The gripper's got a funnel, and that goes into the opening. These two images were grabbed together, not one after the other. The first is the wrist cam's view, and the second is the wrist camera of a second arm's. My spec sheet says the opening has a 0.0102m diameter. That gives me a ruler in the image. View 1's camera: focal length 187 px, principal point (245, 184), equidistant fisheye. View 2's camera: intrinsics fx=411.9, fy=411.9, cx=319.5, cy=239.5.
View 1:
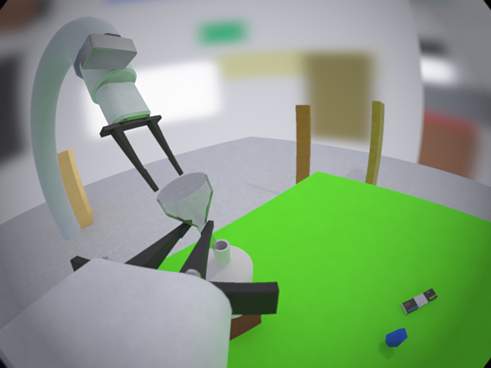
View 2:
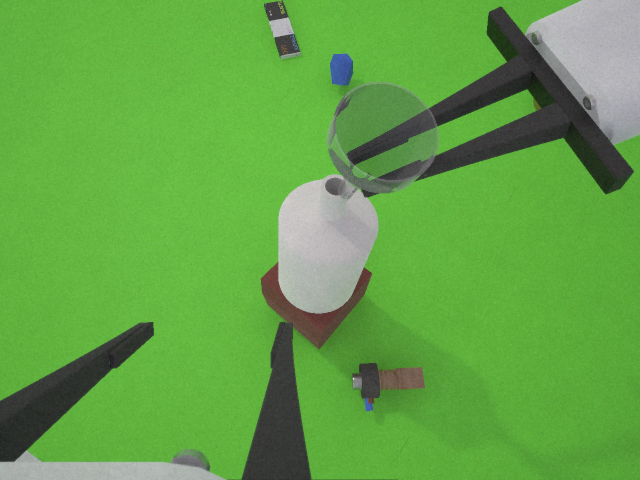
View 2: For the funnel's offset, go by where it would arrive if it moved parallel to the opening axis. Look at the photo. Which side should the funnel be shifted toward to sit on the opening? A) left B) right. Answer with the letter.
A
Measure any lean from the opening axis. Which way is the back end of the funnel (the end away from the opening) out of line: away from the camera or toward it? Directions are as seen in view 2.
Toward it
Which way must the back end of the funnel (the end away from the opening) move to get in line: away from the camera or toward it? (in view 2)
Away from the camera
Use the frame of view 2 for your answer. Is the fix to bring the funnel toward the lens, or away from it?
Away from the lens, 3.4 mm.
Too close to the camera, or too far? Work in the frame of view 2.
Too close.
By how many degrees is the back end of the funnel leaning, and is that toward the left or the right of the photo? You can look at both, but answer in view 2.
8°, toward the right.
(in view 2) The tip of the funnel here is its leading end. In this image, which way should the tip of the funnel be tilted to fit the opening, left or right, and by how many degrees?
Right, 8 degrees
